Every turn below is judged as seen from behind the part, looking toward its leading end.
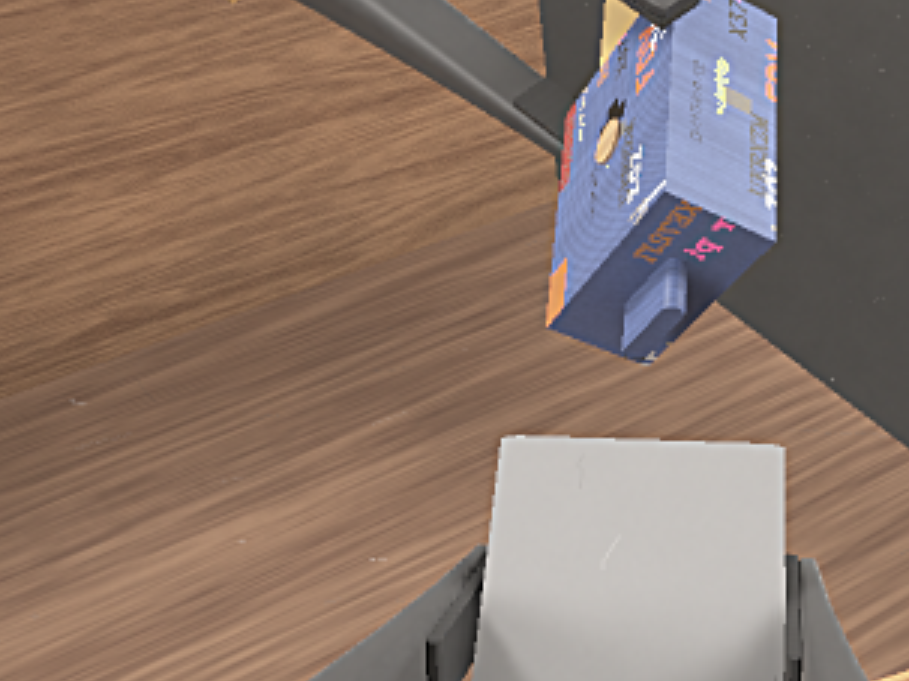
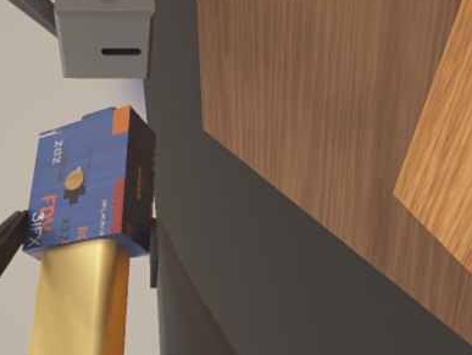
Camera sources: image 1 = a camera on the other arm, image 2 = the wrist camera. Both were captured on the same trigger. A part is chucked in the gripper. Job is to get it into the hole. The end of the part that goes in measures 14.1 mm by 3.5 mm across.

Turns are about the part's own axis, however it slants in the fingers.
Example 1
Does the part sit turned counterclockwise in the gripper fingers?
yes

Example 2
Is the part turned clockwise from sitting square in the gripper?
no

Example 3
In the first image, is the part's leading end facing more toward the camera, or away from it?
toward
